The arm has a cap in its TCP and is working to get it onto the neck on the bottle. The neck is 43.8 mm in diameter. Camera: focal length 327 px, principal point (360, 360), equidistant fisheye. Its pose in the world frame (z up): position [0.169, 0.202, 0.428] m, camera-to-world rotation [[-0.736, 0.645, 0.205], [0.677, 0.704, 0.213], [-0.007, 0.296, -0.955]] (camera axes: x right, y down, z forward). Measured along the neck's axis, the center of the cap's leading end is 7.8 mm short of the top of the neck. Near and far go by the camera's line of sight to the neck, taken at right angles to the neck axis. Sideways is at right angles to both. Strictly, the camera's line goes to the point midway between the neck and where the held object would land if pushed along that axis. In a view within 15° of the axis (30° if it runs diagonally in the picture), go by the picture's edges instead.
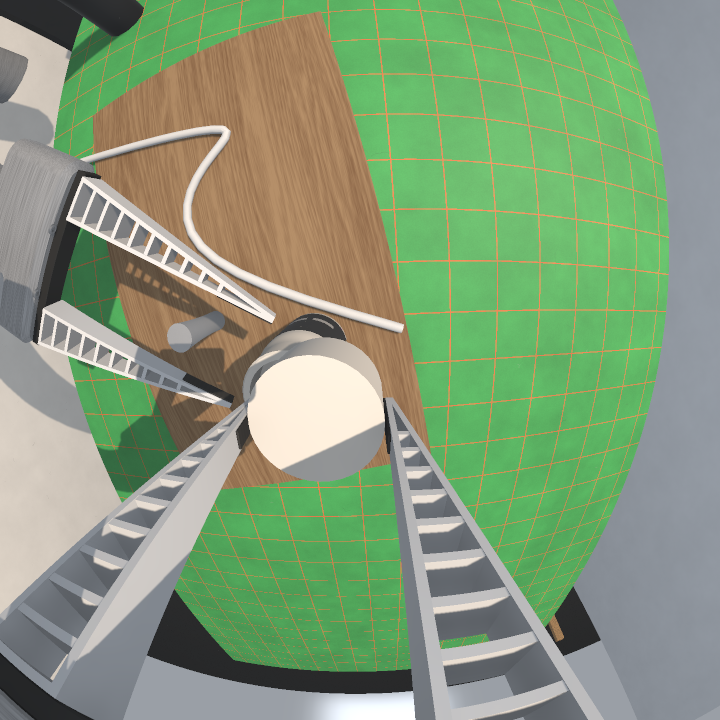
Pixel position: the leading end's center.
(326, 392)
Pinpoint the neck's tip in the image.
(286, 396)
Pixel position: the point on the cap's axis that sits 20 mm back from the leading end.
(318, 411)
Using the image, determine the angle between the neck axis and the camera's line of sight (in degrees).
27
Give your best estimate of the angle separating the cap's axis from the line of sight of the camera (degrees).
21
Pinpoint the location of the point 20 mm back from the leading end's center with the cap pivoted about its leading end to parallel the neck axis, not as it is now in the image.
(320, 413)
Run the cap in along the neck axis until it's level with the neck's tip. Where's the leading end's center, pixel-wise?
(327, 385)
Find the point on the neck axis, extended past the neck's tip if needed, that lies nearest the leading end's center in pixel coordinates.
(282, 404)
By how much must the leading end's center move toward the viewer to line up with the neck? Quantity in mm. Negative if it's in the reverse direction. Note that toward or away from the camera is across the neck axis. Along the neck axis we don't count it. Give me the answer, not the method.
-13.1
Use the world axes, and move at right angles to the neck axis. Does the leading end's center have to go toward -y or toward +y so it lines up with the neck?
-y
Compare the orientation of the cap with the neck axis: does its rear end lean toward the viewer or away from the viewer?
Toward
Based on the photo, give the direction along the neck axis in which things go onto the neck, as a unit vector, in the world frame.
[0.00, 0.00, -1.00]
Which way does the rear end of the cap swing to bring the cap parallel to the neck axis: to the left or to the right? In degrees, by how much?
3 degrees right
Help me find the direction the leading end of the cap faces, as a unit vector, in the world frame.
[0.02, 0.06, -1.00]
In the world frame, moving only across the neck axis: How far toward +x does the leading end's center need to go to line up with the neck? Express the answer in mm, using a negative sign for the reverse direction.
18.1
